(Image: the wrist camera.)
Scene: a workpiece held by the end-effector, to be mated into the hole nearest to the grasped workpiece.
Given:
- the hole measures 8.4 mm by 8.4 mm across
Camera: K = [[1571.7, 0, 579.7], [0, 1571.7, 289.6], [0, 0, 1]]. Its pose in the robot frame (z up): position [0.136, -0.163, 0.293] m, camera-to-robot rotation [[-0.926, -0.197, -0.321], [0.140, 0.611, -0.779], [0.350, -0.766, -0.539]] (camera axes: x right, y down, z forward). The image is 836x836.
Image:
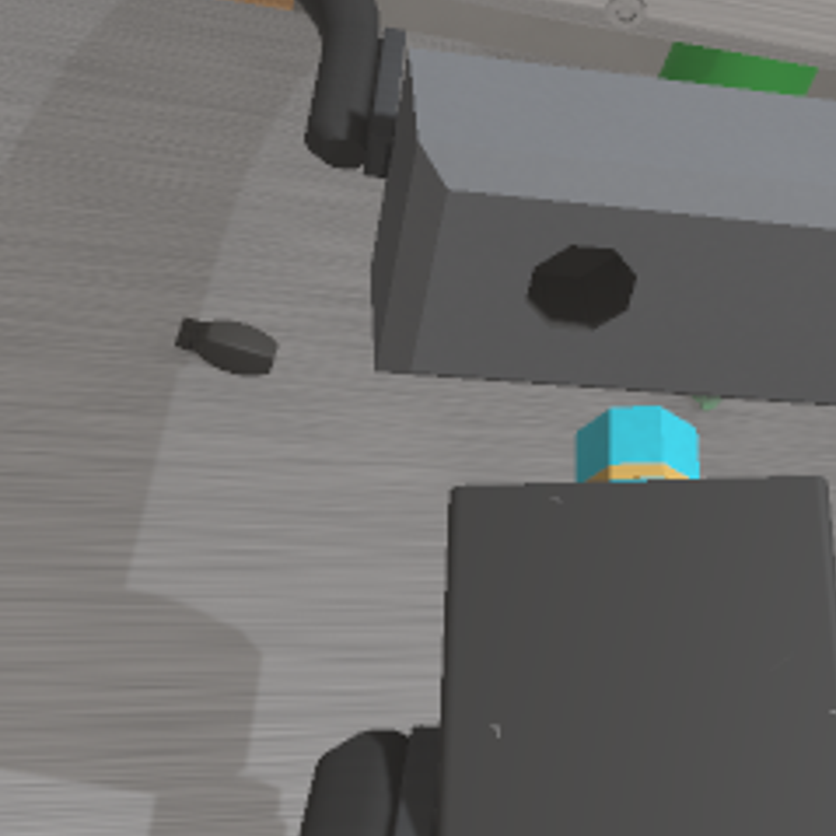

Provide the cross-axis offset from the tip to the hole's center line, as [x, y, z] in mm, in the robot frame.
[-3.0, -0.1, -7.8]
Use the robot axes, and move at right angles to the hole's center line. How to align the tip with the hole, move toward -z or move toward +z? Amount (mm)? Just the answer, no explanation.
8 mm -z
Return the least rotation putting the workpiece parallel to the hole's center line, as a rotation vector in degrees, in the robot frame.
[9, 0, 5]
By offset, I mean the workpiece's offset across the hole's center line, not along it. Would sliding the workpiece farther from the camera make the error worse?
No
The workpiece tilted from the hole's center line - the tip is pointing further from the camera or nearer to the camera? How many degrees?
6° nearer
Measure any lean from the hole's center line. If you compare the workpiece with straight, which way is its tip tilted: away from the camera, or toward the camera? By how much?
Toward the camera, 6 degrees
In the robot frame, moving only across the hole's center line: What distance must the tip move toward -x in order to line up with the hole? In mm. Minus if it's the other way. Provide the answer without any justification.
3
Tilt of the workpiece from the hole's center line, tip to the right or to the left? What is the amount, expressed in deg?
9° right
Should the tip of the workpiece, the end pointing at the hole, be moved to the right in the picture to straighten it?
No
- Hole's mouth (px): (581, 289)
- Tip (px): (636, 442)
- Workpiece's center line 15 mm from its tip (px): (642, 652)
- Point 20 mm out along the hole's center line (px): (620, 469)
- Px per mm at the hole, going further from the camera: 9.8
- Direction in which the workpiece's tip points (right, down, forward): [0.00, -0.72, 0.70]
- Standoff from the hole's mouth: 26 mm
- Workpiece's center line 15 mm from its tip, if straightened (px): (680, 631)
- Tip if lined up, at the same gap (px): (634, 533)
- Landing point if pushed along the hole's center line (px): (580, 203)
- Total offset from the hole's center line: 8 mm
